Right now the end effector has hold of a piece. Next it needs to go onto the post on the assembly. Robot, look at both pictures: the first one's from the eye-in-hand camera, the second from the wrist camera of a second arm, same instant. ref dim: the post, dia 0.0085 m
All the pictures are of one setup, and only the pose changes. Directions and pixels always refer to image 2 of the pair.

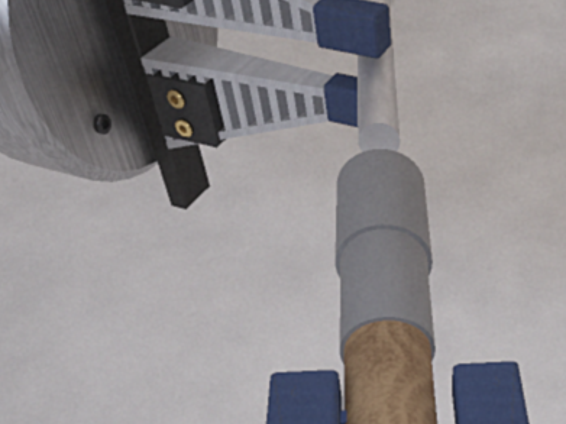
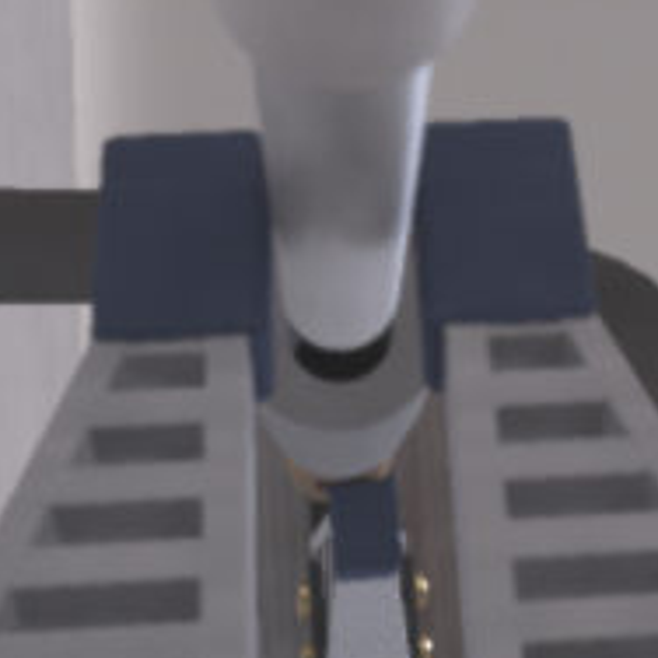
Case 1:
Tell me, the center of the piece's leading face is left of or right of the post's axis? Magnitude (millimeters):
0.0 mm
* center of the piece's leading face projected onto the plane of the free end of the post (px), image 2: (340, 292)

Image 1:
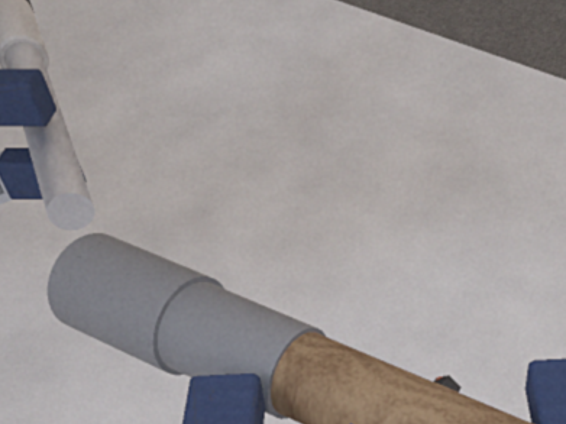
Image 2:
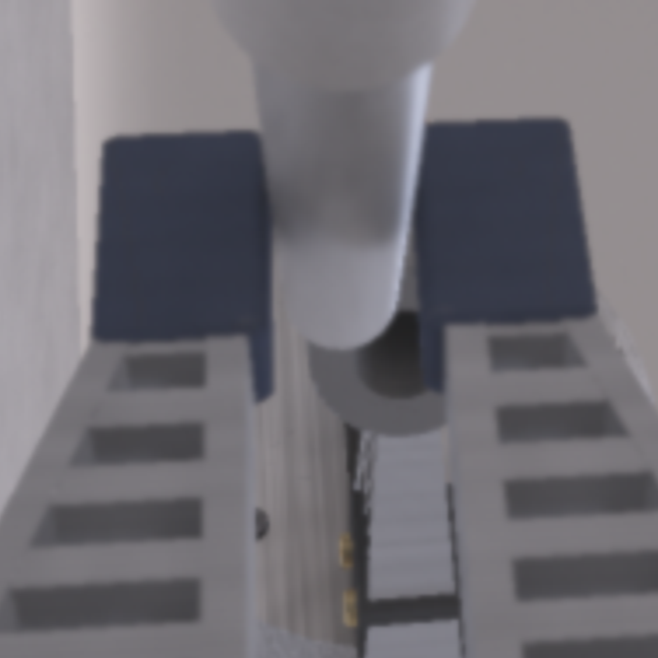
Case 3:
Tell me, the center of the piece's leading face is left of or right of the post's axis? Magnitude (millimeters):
right, 5.5 mm
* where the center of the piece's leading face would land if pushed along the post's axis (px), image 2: (413, 288)
